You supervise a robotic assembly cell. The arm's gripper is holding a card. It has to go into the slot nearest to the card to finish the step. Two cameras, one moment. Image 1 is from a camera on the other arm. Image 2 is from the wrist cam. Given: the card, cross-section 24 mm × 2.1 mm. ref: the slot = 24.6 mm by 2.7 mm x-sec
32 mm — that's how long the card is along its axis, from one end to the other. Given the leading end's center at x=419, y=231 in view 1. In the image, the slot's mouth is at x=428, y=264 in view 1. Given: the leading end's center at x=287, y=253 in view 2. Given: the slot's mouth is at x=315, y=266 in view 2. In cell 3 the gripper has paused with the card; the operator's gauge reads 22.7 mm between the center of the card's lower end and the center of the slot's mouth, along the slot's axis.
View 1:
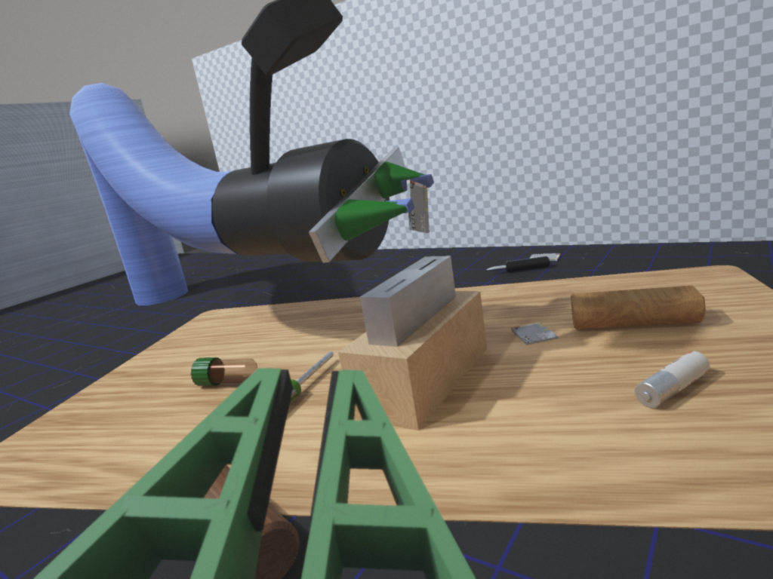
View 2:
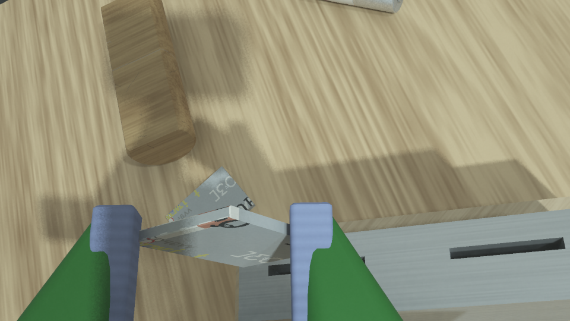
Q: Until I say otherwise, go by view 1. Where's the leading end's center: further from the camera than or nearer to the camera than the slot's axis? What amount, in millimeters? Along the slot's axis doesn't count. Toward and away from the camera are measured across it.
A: Further, 1.5 mm
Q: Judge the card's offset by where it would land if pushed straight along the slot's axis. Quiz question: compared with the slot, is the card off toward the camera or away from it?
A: Away from it
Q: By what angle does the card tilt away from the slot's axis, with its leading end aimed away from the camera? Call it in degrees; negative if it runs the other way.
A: -18.3
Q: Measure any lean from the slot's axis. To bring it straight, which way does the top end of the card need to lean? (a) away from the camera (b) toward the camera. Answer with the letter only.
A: b
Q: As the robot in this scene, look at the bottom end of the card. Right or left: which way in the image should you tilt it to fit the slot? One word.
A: right
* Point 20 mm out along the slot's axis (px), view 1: x=423, y=235
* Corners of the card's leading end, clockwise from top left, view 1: x=409, y=229, x=411, y=229, x=429, y=232, x=426, y=233
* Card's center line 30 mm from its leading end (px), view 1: x=417, y=186
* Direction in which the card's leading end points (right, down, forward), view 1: [0.04, 1.00, -0.03]
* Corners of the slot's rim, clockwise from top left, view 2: x=268, y=265, x=364, y=256, x=365, y=267, x=268, y=276
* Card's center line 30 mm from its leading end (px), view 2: x=185, y=227
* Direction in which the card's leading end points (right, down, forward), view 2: [0.59, 0.27, 0.76]
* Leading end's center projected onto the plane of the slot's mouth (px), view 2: x=315, y=277
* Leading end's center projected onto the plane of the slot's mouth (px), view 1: x=424, y=264
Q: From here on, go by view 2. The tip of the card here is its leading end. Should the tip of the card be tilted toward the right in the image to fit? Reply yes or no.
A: no
